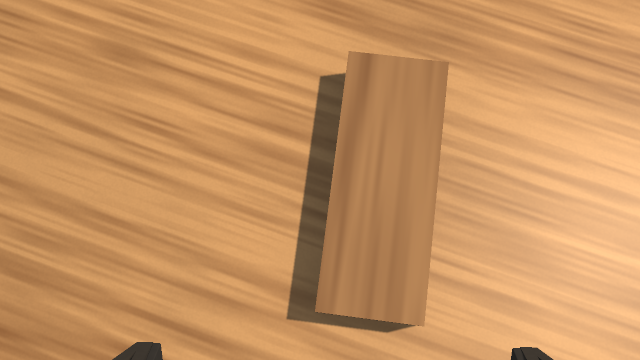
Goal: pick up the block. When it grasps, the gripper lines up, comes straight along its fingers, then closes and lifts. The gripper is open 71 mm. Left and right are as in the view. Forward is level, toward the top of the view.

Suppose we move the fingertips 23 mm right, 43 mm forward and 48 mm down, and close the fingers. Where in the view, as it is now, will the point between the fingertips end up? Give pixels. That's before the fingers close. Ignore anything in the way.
(413, 192)

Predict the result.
It's held firmly, and lifts cleanly.

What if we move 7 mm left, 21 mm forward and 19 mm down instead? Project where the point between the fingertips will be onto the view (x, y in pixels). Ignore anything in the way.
(306, 261)

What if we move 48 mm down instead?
(335, 345)

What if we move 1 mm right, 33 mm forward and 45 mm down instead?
(337, 226)

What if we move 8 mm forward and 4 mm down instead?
(335, 313)

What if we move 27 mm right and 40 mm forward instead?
(456, 164)
